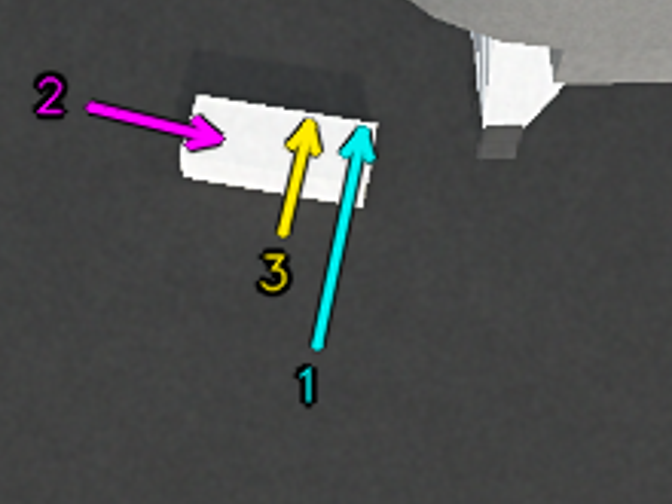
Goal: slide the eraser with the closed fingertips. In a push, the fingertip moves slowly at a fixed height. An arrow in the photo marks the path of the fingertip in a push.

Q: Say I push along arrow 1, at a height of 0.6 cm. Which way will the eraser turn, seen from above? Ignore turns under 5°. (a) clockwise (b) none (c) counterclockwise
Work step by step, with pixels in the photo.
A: The push goes from [317, 345] to [362, 131].
In the photo, it goes mostly up.
The center of mass is at [279, 150].
The push's line passes right of the center of mass.
Pushing up, right of the center of mass, turns it counterclockwise.
Answer: c
